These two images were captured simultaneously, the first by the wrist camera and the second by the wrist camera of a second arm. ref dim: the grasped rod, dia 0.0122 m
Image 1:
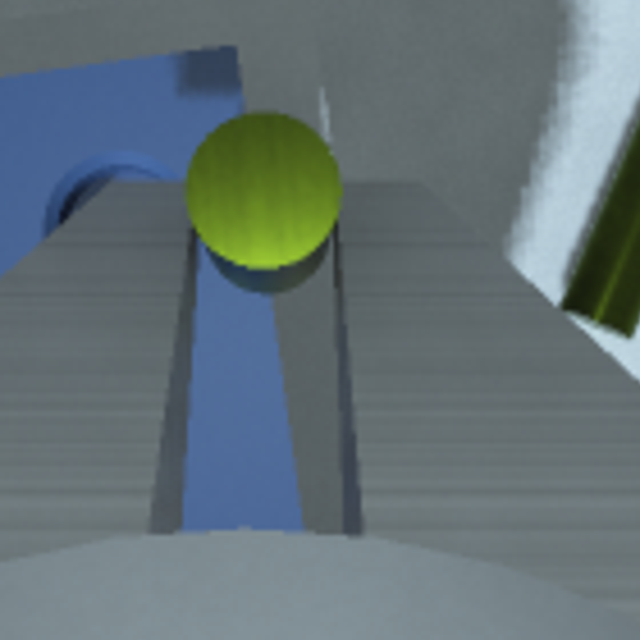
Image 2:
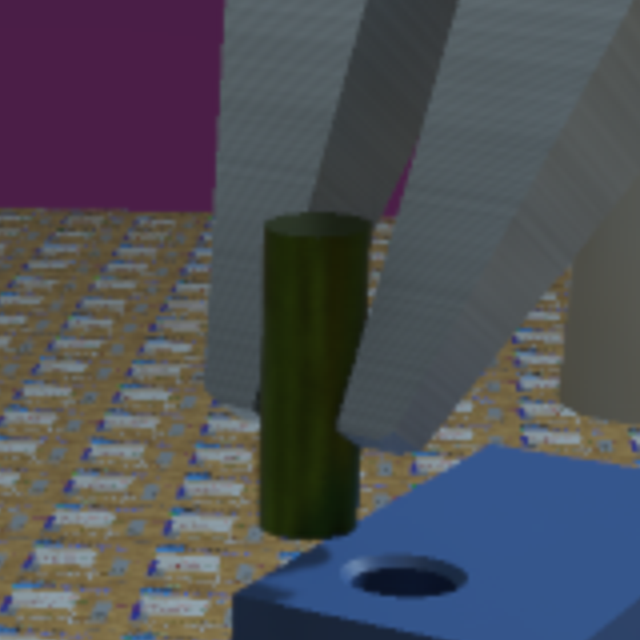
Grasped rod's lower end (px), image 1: (267, 230)
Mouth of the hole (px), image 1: (120, 227)
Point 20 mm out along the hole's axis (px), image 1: (102, 214)
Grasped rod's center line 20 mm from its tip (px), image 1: (265, 209)
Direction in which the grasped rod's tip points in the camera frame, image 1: [0.00, 0.18, 0.98]
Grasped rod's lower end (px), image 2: (307, 523)
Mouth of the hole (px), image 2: (403, 575)
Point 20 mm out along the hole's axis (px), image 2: (415, 407)
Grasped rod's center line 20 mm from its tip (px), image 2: (313, 360)
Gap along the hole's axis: 3 mm
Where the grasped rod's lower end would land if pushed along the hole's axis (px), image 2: (306, 548)
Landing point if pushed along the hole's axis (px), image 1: (267, 232)
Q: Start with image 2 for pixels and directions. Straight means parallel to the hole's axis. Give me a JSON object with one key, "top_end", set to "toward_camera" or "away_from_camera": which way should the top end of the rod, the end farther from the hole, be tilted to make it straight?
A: {"top_end": "away_from_camera"}
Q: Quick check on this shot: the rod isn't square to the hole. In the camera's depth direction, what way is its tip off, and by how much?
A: Away from the camera, 2°
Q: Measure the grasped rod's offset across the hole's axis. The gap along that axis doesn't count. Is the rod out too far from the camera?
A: Yes
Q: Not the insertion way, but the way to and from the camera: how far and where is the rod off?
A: 9 mm too far from the camera
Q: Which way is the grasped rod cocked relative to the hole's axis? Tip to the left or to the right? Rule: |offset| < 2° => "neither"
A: neither
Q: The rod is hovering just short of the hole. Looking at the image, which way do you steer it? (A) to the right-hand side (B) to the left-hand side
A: A
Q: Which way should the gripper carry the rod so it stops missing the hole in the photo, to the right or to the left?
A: It should carry it to the right.
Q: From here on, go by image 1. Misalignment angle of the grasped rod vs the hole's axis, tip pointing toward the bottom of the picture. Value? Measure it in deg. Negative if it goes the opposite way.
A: 2
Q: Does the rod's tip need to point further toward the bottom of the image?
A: No
